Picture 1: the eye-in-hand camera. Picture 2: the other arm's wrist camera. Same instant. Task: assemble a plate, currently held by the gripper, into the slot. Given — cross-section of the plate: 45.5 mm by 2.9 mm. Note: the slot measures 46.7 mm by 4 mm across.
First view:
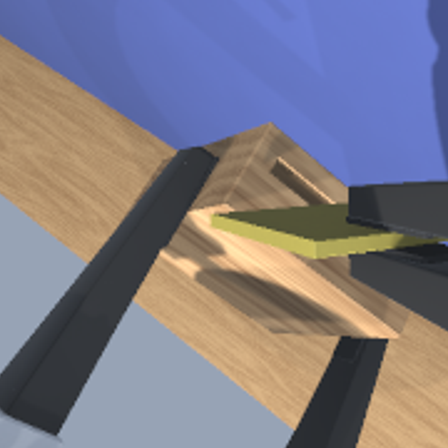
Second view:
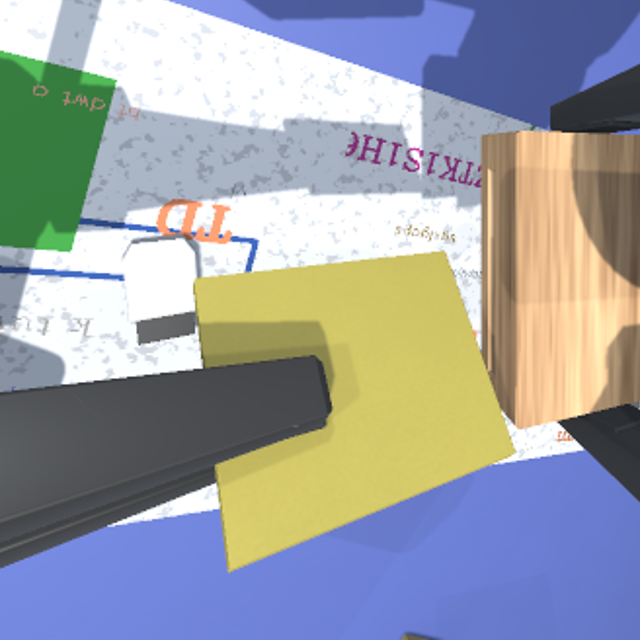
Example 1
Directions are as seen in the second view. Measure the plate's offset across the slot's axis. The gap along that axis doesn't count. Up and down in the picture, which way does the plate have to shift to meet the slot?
Up

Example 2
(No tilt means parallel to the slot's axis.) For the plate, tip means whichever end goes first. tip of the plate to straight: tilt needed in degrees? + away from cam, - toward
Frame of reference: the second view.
-13°

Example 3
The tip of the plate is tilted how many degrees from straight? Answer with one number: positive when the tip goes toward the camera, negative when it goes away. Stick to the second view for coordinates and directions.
-13°

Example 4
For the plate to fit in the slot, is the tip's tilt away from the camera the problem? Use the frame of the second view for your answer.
Yes

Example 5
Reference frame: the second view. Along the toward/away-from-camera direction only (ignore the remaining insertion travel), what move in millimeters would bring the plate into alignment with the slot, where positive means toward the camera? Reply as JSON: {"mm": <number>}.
{"mm": -3.6}

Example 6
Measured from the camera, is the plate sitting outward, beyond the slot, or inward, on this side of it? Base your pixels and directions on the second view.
Inward

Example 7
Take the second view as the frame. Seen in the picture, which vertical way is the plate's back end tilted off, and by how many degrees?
Down, 4°

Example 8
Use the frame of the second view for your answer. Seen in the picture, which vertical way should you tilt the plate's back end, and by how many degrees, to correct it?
Up, 4°

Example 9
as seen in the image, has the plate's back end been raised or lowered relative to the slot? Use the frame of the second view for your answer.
it's been lowered.

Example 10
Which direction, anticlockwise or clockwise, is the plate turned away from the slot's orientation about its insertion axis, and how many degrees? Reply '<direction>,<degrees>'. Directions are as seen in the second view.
anticlockwise,39

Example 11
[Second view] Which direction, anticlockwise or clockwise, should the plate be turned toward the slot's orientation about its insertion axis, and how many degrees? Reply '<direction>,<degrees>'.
clockwise,39
